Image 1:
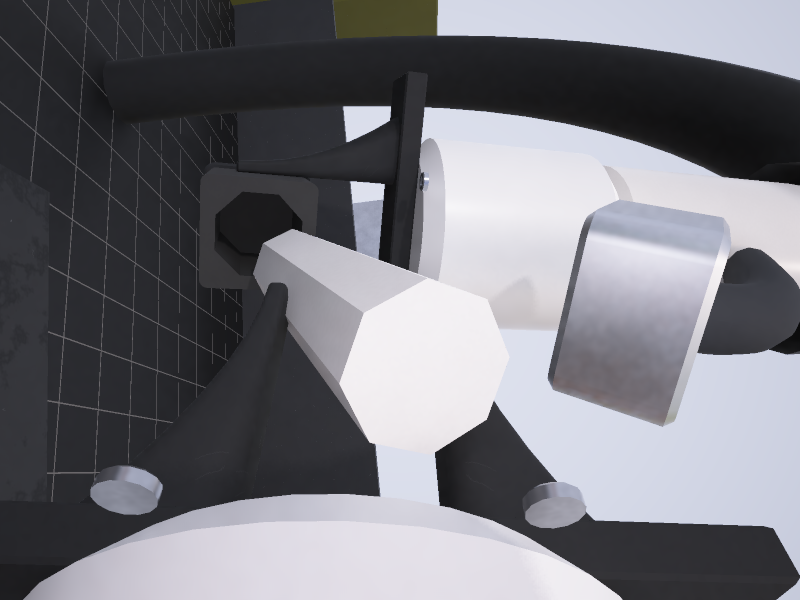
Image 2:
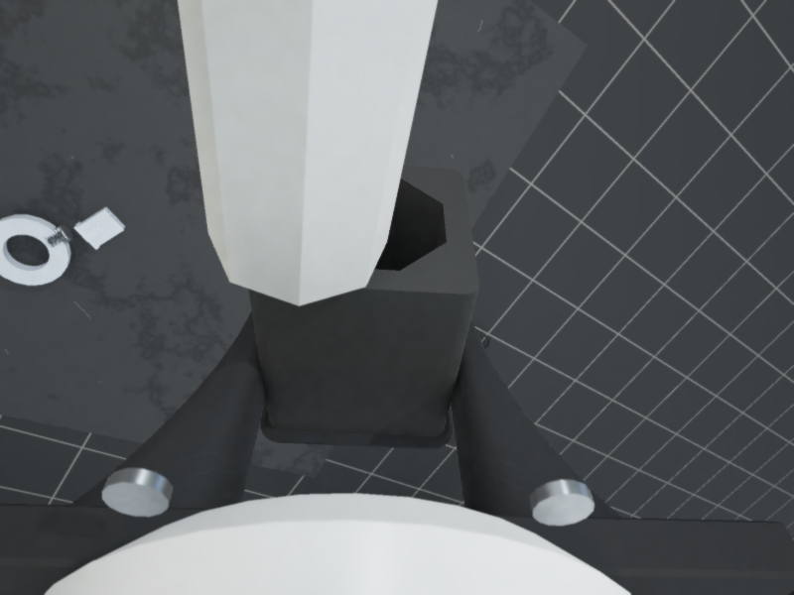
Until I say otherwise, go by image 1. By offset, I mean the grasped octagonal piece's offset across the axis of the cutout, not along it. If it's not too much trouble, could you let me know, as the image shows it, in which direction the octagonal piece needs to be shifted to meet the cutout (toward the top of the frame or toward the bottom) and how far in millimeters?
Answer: Toward the top of the frame, 9.0 mm
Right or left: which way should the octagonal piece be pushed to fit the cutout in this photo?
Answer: It should be pushed to the left.
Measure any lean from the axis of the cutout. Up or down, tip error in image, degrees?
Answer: Down 5°
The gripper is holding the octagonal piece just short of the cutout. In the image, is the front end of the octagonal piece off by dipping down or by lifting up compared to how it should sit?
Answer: down
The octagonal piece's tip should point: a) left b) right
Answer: b
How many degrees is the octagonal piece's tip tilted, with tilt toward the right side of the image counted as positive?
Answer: -6°
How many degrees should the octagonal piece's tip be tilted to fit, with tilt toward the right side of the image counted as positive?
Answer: 6°
